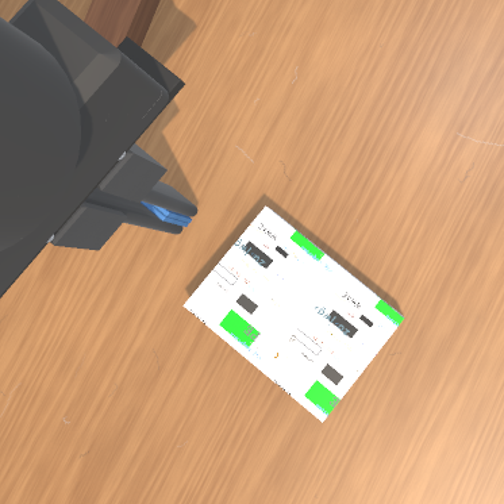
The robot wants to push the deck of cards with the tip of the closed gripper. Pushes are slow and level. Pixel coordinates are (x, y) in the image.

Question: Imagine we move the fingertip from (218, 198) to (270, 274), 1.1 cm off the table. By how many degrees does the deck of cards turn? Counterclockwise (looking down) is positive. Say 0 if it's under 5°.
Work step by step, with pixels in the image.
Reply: In the image, it goes mostly down.
The center of mass is at (296, 311).
The push's line passes through the center of mass.
Pushing down, through the center of mass, slides it with almost no turn.
Answer: 0
